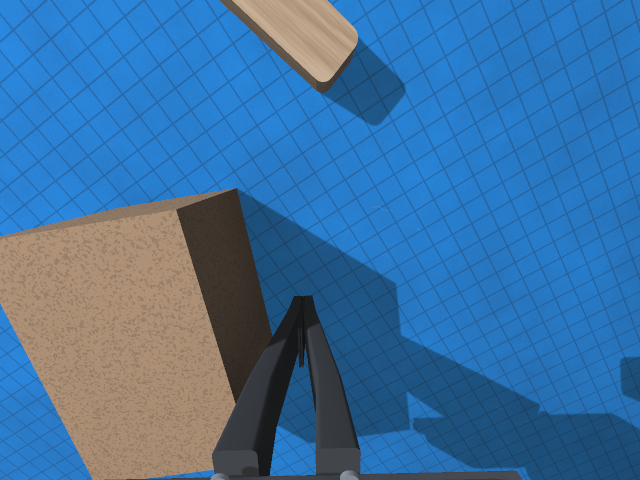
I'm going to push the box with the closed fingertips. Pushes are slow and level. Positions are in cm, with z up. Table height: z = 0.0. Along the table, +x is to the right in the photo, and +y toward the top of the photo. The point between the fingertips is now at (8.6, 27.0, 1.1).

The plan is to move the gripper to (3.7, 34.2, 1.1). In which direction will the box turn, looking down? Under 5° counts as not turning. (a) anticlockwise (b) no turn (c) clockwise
a

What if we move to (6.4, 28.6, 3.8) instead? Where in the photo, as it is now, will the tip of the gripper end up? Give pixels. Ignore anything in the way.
(259, 310)
